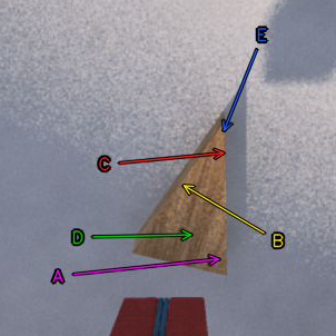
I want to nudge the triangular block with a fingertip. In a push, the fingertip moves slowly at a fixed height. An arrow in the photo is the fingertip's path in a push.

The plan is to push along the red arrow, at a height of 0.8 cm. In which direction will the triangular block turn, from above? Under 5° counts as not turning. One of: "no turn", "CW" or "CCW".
CW
